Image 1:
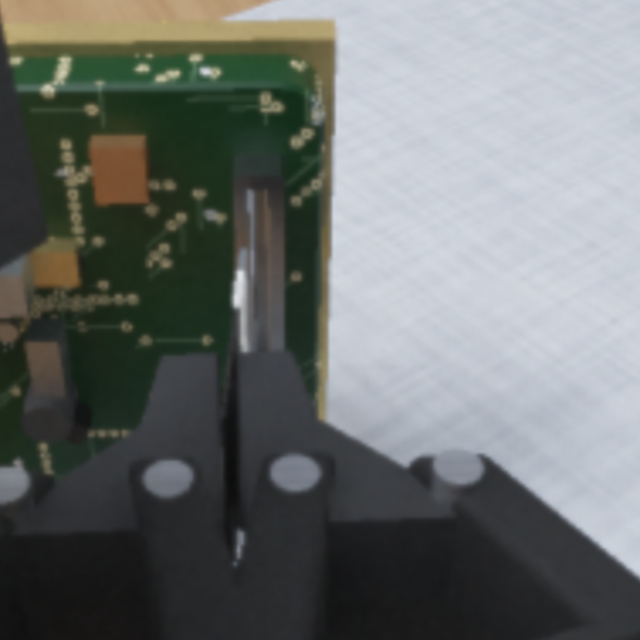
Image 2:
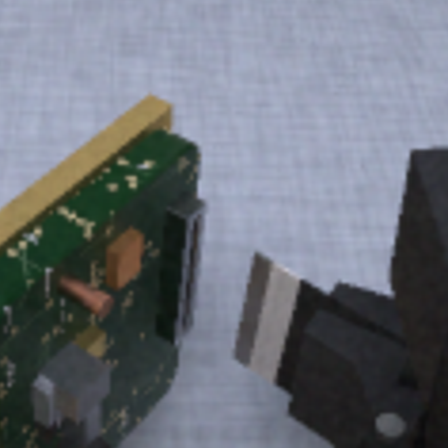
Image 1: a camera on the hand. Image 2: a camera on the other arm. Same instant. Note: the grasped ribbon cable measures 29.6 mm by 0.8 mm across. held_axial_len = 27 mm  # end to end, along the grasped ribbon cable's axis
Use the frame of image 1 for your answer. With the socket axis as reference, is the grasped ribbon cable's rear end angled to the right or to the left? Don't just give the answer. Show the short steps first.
Leading end at [246, 342]
20 mm back along its center line: [232, 464]
If it were straight, that would be at [242, 461]
The difference has a component of 10.6 px to the left
At about 8.99 px/mm, that's 10.6 / 8.99 = 1.2 mm
Its rear end leans asin(1.2 / 20) = 3° that way, so its leading end points to the right
=> Left
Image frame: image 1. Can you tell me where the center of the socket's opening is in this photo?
[260, 287]
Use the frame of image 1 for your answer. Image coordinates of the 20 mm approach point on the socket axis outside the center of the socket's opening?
[258, 391]
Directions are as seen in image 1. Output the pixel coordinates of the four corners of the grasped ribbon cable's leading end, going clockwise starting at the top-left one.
[240, 252], [247, 252], [251, 422], [246, 421]
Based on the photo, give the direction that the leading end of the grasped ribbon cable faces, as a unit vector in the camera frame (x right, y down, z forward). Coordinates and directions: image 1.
[0.09, -0.66, 0.75]
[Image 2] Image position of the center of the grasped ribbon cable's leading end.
[243, 307]
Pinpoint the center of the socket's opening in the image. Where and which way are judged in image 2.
[190, 277]
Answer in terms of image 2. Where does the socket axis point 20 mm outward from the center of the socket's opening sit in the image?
[278, 325]
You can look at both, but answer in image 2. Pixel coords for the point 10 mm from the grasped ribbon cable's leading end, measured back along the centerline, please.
[287, 334]
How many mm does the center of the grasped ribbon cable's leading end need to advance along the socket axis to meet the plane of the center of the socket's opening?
13.1 mm
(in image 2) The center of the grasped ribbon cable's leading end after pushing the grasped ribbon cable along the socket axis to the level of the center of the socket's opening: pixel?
[186, 275]
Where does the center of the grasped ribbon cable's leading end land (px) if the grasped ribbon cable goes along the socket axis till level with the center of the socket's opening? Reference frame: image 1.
[248, 276]
